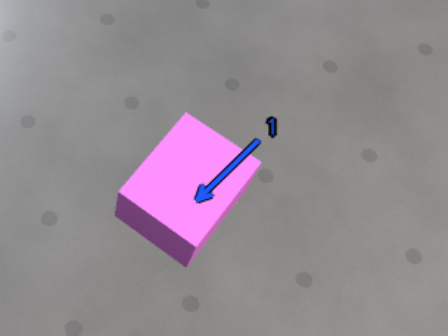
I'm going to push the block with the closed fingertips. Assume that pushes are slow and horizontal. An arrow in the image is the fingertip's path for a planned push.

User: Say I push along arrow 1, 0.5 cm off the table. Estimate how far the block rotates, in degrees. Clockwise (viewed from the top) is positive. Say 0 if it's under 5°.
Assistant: 13
